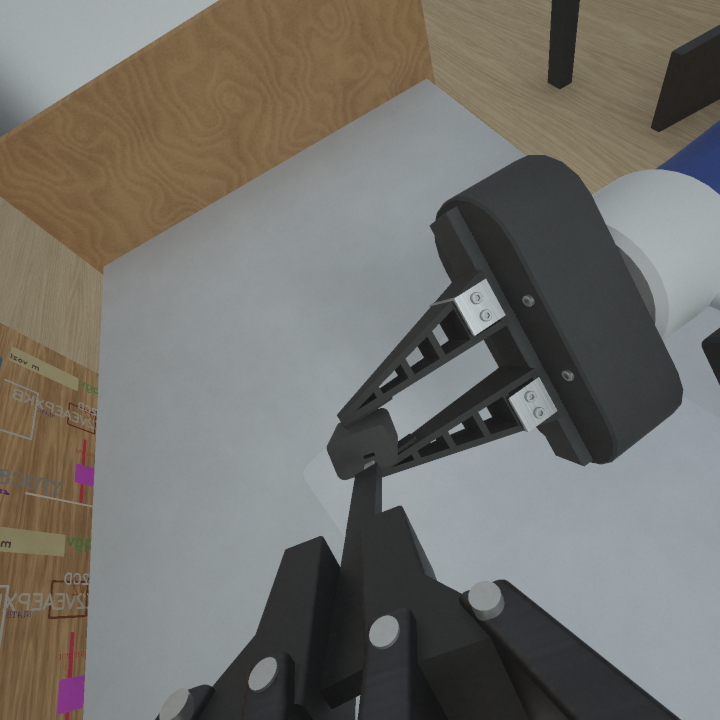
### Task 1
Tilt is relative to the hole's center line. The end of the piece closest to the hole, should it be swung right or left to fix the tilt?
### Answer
It should be swung right.

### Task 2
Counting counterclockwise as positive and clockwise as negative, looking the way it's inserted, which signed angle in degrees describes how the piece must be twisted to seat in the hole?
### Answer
-11°

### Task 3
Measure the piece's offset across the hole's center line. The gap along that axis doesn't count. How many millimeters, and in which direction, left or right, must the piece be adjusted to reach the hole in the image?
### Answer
0.6 mm, left

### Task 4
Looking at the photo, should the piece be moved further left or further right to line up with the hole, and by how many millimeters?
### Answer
Further left, 0.6 mm

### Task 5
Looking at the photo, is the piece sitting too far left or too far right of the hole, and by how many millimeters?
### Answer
Too far right, 0.6 mm

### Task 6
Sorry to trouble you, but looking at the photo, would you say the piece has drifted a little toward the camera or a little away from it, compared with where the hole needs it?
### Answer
away

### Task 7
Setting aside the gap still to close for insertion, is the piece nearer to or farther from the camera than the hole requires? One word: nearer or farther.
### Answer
farther

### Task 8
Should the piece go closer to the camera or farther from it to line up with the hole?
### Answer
Closer
